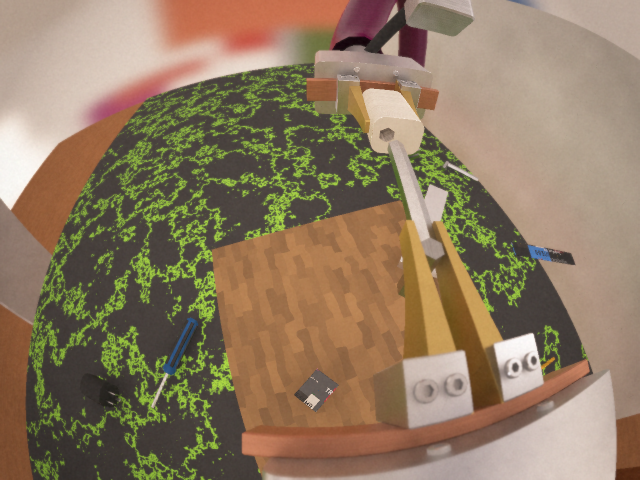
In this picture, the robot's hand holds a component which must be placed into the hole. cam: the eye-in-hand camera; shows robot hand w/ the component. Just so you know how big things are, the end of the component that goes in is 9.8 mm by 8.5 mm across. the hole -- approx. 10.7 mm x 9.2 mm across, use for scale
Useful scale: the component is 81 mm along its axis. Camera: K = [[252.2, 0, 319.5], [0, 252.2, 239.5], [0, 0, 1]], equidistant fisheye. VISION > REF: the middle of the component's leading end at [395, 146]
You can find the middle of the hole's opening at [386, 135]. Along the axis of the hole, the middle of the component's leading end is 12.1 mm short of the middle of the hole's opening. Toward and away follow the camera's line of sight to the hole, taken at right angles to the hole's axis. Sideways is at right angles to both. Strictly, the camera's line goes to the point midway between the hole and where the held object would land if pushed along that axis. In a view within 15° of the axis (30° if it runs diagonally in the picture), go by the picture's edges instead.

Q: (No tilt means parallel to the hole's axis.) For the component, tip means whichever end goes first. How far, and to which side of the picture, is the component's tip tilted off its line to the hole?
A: 2° to the right

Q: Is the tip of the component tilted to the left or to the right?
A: The tip is tilted to the right.

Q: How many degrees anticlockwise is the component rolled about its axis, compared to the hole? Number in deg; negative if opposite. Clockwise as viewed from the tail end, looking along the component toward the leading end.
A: -1

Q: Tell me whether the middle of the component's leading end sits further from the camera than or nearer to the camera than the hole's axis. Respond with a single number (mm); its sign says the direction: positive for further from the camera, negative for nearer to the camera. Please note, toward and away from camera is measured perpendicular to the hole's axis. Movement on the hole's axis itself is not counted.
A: 2

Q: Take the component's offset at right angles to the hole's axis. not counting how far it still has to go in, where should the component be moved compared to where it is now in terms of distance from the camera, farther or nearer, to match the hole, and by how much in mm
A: nearer, 2 mm

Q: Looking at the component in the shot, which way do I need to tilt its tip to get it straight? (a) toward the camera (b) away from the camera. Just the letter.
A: a

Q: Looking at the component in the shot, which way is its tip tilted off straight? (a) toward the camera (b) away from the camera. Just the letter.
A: b

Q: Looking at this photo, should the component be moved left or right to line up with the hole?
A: It should be moved left.

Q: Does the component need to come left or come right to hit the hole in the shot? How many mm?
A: Left, 2 mm

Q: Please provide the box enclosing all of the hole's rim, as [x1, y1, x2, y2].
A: [379, 127, 394, 141]

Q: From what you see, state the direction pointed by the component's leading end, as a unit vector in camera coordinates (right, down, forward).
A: [0.05, -0.79, 0.62]

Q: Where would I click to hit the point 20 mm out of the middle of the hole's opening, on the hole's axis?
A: [394, 152]

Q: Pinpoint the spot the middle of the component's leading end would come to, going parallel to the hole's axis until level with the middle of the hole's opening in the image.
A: [390, 135]

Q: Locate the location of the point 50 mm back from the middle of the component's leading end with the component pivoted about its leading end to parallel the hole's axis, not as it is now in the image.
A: [418, 208]
